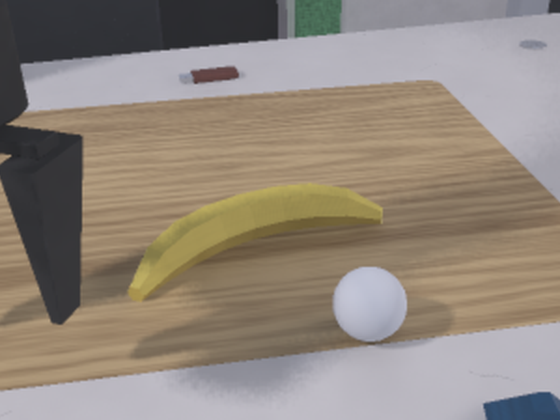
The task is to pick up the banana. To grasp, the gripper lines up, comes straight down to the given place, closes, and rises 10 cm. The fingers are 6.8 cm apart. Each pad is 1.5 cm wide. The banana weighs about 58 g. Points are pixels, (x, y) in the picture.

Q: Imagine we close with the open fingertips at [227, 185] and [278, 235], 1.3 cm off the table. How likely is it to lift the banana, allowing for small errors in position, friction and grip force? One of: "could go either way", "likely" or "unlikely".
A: could go either way
